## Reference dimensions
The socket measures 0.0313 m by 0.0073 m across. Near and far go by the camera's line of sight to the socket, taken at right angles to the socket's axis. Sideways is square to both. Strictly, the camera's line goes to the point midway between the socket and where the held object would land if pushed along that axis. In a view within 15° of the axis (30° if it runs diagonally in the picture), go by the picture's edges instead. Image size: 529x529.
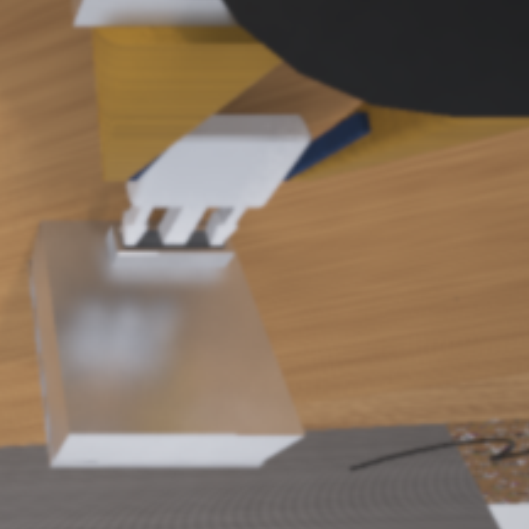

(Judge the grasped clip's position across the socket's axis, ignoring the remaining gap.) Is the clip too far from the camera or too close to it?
Too close to the camera, by 10.1 mm.
